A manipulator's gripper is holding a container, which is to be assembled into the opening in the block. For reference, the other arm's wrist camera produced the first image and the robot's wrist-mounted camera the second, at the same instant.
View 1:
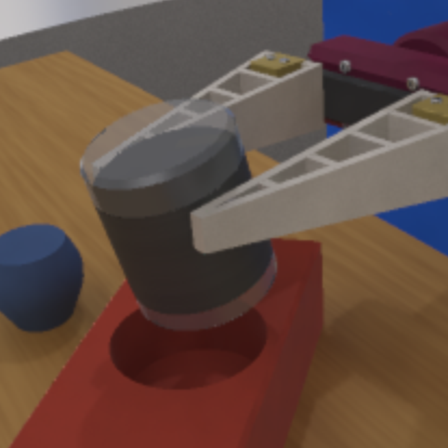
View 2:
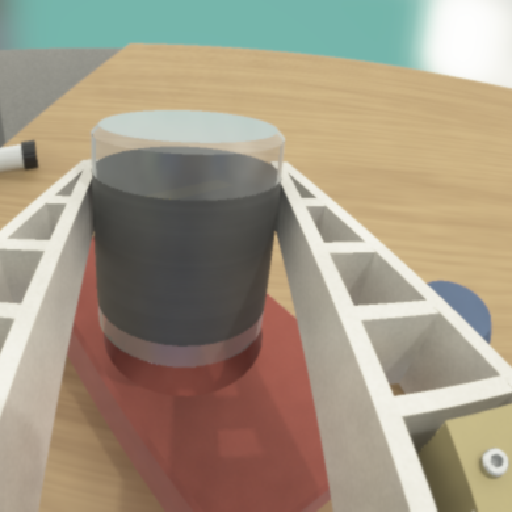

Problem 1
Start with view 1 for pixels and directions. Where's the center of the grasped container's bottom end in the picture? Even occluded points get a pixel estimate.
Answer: (207, 283)

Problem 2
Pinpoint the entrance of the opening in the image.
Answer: (187, 337)

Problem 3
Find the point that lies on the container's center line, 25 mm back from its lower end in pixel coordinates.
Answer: (186, 226)

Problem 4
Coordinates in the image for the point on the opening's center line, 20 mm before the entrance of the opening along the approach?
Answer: (180, 289)

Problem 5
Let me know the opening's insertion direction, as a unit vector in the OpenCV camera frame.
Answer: [0.06, 0.85, 0.52]

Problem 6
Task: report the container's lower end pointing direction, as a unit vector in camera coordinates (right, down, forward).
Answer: [0.22, 0.76, 0.61]

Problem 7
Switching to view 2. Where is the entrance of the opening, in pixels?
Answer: (183, 329)

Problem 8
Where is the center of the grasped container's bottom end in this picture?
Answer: (180, 318)

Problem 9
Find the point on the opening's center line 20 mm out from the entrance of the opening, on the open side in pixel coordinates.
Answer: (184, 289)

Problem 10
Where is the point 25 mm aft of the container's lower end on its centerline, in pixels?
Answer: (183, 245)

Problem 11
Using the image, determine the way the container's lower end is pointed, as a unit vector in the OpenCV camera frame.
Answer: [-0.03, 0.94, 0.34]

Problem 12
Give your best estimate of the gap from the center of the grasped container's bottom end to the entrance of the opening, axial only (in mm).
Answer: 17.9

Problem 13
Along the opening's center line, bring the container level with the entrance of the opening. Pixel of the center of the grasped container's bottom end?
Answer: (179, 353)

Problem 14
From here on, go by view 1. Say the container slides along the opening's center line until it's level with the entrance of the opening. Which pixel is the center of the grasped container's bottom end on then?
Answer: (213, 325)

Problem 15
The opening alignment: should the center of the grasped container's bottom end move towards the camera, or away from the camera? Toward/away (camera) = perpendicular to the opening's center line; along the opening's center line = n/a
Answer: towards

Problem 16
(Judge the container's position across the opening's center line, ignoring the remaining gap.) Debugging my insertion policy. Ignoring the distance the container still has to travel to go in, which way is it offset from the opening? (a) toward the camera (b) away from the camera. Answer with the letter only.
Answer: b

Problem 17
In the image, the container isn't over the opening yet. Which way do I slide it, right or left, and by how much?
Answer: Left, 9.6 mm

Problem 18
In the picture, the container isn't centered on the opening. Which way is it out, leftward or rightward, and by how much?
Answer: Rightward, 9.6 mm

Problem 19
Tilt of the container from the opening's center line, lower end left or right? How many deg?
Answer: 10.5° right

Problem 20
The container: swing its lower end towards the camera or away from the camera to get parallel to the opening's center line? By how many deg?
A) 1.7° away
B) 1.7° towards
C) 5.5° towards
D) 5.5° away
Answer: C

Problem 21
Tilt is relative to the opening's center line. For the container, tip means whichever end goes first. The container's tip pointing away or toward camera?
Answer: away
